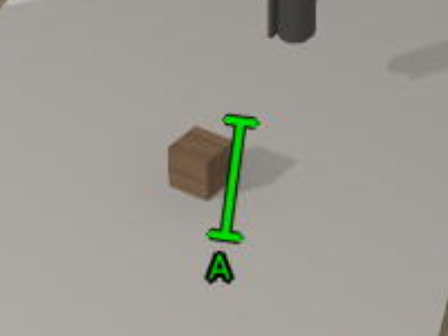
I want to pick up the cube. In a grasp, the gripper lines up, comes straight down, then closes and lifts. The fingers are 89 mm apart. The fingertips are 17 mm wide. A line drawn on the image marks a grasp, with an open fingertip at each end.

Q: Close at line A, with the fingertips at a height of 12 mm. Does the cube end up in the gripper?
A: No
